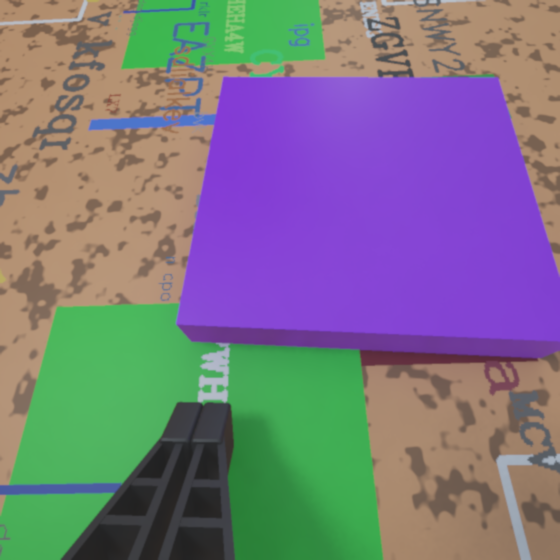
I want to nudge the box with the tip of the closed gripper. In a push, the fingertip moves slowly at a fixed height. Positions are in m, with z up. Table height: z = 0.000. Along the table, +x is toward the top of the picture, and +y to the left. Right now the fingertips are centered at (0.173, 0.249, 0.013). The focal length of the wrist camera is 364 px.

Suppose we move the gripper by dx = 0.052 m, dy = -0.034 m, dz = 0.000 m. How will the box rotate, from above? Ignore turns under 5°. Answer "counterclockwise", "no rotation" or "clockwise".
no rotation

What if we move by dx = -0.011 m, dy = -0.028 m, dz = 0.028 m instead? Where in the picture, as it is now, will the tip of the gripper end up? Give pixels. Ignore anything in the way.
(297, 463)

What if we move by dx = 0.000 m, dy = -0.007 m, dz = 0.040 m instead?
(195, 409)
